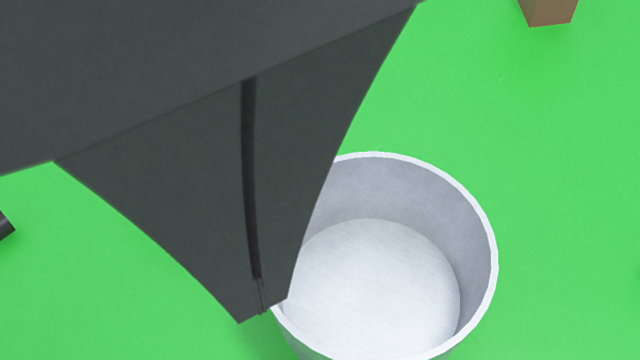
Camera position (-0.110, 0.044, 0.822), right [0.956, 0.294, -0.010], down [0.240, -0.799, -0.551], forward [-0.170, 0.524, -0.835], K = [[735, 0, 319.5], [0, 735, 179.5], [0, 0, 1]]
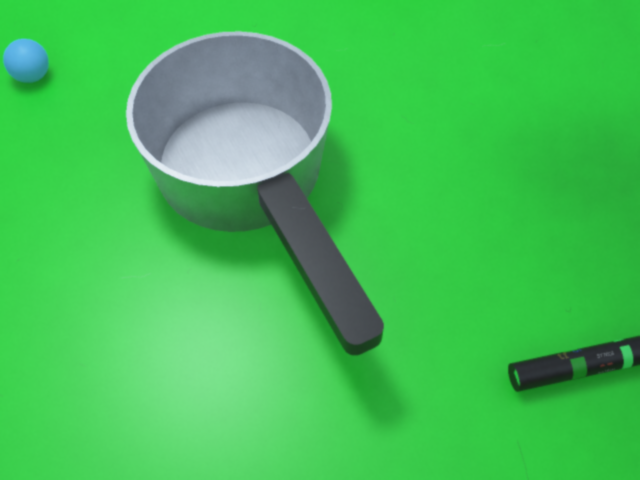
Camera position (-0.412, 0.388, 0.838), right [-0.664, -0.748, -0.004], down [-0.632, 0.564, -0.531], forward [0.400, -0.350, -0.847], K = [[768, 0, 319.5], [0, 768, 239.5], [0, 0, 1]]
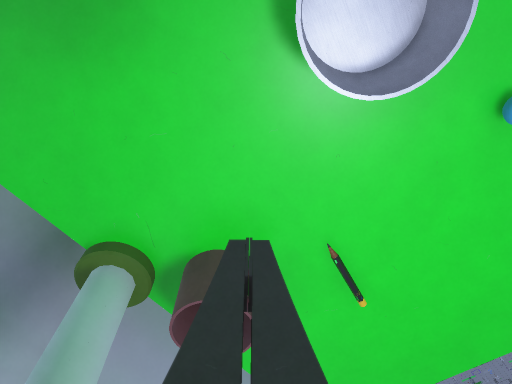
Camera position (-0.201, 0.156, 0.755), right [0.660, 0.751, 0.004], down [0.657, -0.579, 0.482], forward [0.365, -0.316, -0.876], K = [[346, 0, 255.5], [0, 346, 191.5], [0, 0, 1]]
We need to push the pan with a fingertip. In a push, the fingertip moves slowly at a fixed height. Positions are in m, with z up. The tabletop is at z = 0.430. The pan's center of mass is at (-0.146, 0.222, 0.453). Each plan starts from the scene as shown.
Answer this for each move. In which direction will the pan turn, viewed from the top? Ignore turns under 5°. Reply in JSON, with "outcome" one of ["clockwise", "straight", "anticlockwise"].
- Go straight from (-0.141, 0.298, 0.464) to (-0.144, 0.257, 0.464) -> {"outcome": "straight"}
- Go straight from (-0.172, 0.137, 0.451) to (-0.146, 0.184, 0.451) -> {"outcome": "anticlockwise"}
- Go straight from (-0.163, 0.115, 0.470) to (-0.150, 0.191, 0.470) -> {"outcome": "straight"}
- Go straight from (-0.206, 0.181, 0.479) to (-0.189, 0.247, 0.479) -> {"outcome": "clockwise"}
